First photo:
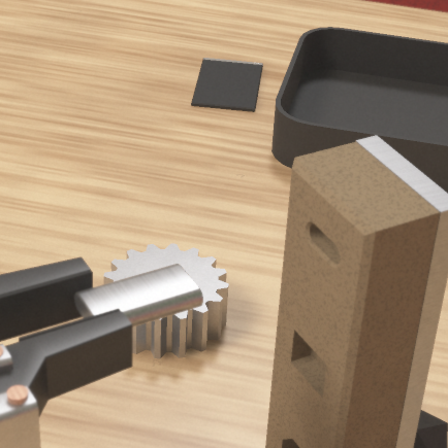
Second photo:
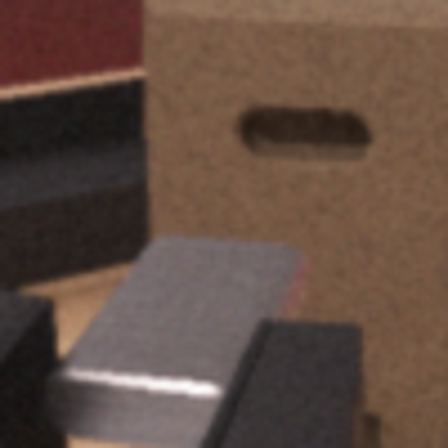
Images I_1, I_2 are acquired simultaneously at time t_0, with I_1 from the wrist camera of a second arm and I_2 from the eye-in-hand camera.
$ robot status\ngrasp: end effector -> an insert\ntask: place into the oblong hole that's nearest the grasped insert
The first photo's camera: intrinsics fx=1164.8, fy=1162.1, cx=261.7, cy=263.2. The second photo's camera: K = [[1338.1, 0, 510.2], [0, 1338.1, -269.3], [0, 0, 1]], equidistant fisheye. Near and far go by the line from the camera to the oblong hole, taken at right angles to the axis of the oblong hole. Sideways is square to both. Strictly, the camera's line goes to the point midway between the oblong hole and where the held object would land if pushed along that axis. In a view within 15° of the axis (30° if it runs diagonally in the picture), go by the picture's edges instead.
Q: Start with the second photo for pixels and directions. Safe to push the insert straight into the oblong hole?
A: Yes. It's lined up and straight, so slide it straight in.

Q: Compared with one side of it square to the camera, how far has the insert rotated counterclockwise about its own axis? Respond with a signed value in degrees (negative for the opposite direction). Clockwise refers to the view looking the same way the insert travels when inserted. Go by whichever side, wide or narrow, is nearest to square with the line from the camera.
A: 29
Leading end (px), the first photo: (189, 284)
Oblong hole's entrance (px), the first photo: (322, 244)
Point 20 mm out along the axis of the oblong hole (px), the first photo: (259, 263)
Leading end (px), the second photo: (228, 267)
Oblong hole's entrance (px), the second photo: (303, 138)
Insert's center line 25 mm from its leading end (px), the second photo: (155, 392)
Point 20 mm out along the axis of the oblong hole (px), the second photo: (272, 193)
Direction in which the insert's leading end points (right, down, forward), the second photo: [0.02, 0.00, 1.00]
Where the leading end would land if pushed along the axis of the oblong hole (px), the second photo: (303, 138)
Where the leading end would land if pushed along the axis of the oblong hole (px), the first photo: (322, 244)
